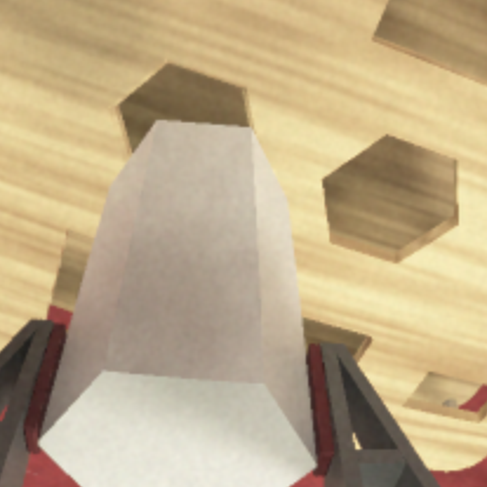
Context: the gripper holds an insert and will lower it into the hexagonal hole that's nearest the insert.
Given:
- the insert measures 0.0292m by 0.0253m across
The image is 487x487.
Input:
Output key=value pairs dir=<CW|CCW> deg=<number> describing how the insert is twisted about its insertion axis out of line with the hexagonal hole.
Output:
dir=CCW deg=14
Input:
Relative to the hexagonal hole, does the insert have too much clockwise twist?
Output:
No.
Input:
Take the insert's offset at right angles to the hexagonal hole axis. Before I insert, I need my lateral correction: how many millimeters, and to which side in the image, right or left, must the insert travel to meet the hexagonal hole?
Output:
5 mm, left
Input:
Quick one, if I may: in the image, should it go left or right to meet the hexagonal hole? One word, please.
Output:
left
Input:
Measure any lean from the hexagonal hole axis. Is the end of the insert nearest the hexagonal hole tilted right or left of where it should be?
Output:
left
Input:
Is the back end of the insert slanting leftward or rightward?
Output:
It slants rightward.
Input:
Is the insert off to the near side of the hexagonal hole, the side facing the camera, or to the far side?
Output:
near
